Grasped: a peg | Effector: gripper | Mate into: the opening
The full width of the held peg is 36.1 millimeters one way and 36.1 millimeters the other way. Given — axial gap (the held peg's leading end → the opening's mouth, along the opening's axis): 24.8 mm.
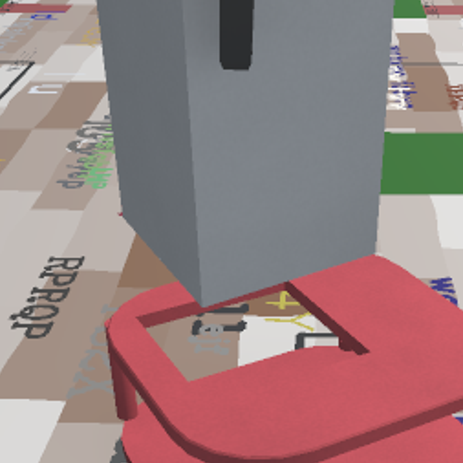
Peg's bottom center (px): (245,234)
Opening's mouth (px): (249,333)
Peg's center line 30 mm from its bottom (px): (241,83)
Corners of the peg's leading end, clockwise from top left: (122,217), (280,176), (375,253), (202,307)
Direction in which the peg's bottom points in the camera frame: [-0.01, 0.78, 0.63]
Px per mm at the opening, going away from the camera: 2.5
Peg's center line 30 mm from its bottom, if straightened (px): (240,78)
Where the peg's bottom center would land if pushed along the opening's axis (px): (249,343)
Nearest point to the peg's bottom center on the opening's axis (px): (245,226)
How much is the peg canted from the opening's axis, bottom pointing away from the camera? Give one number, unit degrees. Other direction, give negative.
5
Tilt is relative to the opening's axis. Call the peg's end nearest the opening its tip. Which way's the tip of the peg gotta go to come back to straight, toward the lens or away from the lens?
Toward
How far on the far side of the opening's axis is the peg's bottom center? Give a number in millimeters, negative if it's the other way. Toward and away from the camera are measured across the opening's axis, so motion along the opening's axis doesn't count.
-3.7
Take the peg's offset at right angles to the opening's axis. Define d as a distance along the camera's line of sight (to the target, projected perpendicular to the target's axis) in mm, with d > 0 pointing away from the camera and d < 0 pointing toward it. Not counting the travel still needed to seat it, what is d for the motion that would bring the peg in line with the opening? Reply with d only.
3.7
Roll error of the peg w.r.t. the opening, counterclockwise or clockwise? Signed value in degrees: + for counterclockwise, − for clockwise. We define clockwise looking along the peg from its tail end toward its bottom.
1
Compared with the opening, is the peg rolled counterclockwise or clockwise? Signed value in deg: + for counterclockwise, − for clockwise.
1
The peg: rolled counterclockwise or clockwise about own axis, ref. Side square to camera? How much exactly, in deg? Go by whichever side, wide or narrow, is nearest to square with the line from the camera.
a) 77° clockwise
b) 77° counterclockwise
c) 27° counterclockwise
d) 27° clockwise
c
